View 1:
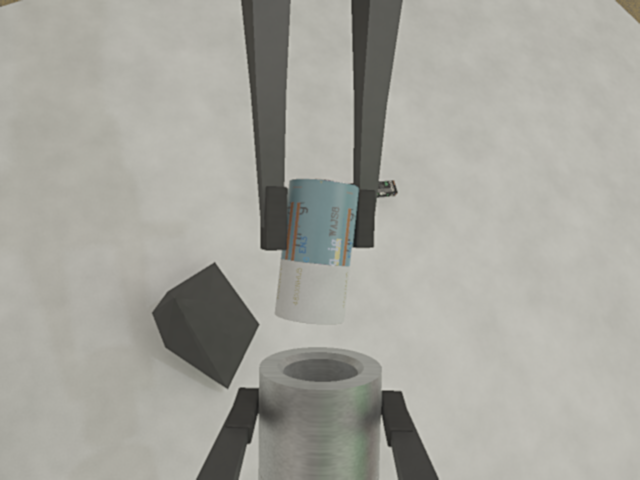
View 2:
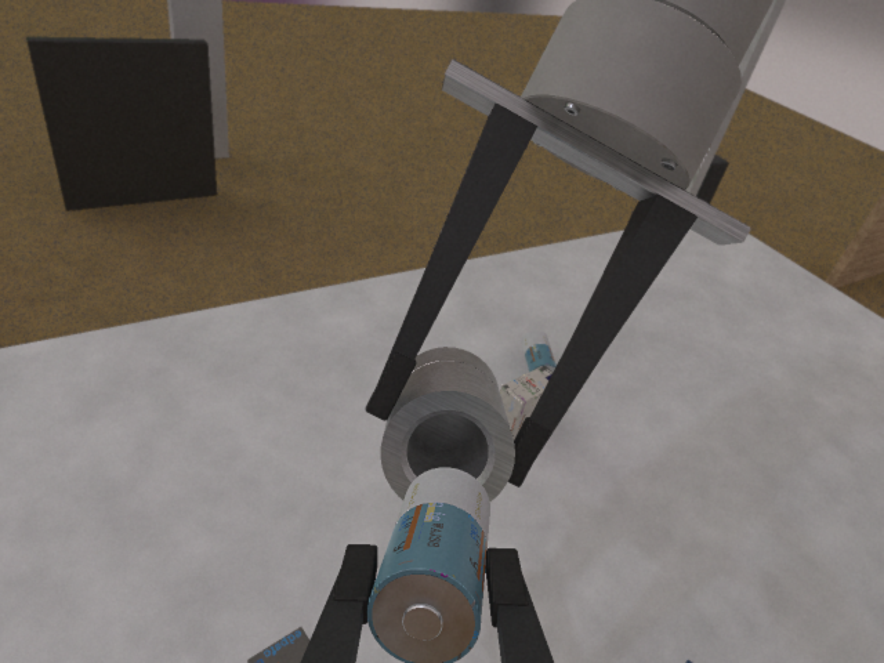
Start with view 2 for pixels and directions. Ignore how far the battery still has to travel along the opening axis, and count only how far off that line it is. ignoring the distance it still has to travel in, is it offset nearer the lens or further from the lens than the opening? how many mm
further from the lens, 10.1 mm
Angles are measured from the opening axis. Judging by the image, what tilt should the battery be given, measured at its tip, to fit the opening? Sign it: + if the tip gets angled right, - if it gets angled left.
-7°
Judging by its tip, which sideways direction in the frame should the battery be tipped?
Left
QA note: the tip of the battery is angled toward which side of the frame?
Right
